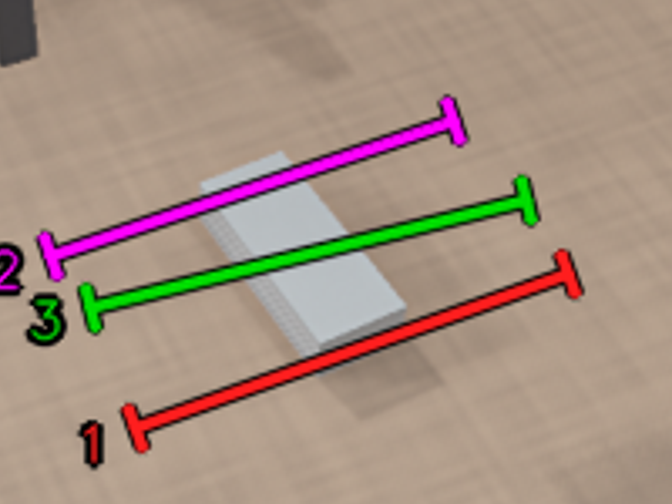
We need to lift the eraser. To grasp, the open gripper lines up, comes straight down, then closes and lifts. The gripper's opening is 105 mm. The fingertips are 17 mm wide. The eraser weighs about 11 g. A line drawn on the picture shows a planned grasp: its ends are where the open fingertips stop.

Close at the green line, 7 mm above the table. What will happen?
It's held firmly, and lifts cleanly.
